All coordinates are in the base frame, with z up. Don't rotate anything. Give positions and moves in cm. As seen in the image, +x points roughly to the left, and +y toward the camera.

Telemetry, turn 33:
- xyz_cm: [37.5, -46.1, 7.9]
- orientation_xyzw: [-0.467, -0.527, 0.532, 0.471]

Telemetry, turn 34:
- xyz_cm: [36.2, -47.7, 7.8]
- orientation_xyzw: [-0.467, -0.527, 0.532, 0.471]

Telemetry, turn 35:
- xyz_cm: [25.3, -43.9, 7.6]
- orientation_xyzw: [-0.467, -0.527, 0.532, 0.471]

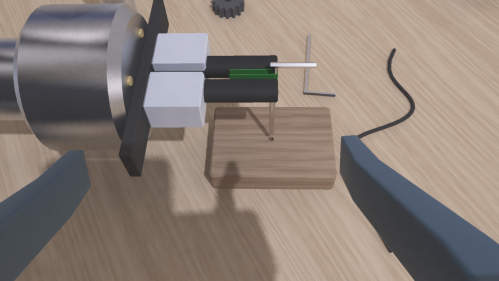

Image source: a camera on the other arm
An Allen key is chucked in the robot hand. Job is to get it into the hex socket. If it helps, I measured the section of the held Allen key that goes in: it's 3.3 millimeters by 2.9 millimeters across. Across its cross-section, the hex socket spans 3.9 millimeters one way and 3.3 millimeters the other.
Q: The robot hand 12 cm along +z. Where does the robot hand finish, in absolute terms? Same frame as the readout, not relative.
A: [25.3, -43.9, 19.6]
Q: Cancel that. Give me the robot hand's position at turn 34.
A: [36.2, -47.7, 7.8]
